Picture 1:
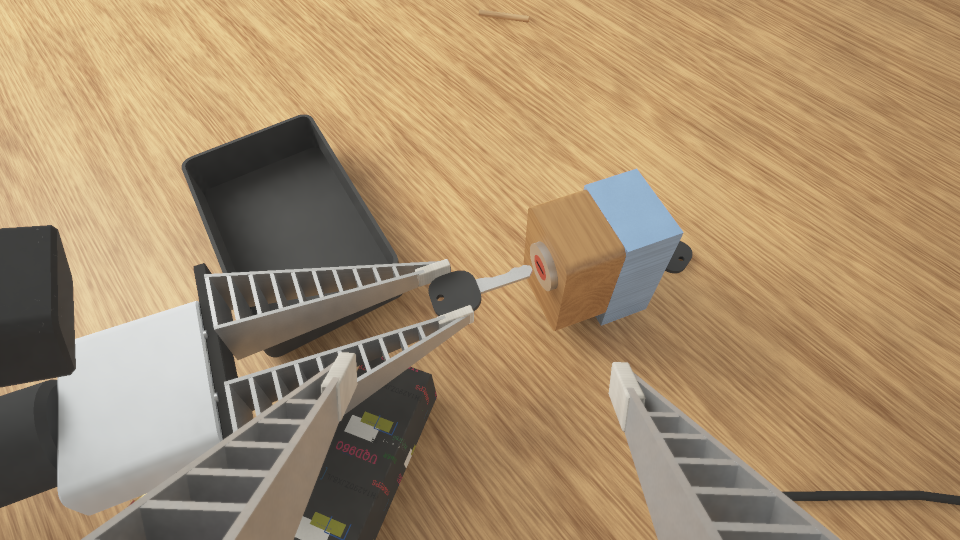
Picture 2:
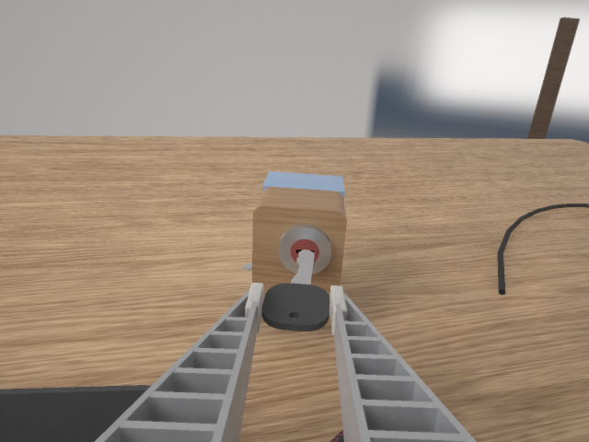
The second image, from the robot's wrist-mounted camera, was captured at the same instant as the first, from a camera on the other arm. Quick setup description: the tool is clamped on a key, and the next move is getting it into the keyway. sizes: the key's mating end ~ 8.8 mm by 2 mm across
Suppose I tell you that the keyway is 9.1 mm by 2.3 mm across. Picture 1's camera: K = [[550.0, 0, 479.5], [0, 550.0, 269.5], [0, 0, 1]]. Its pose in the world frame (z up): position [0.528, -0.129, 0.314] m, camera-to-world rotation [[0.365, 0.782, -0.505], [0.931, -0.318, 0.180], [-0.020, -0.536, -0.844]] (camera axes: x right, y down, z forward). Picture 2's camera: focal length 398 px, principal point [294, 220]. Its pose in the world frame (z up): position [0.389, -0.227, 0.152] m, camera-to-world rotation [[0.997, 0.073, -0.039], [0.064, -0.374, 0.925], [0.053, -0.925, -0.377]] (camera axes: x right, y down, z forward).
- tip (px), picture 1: [531, 268]
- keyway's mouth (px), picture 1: [540, 267]
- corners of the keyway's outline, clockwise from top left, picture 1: [536, 260], [543, 273], [543, 275], [536, 262]
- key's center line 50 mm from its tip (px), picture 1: [443, 298]
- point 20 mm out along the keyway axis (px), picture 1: [506, 279]
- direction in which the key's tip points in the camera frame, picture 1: [0.94, -0.31, 0.11]
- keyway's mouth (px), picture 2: [304, 252]
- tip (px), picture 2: [306, 251]
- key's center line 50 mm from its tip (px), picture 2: [294, 316]
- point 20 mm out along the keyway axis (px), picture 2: [302, 271]
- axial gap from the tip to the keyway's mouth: 0.56 cm
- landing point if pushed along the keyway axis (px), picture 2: [306, 246]
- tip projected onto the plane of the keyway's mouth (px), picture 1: [541, 265]

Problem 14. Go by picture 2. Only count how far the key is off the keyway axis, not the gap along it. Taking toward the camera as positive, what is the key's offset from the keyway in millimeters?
3.1 mm

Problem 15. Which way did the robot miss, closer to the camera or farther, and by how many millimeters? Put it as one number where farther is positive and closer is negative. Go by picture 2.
-3.1 mm

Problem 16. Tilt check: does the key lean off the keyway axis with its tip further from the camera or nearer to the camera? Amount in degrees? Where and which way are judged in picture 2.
nearer, 3°

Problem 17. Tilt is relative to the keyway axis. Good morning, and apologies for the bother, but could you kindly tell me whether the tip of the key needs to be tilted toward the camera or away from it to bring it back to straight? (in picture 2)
Away

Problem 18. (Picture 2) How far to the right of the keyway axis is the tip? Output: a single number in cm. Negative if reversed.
0.06

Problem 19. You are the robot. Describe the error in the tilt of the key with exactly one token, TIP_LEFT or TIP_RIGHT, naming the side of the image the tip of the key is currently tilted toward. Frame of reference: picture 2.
TIP_RIGHT

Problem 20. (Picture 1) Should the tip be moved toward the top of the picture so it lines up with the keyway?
no
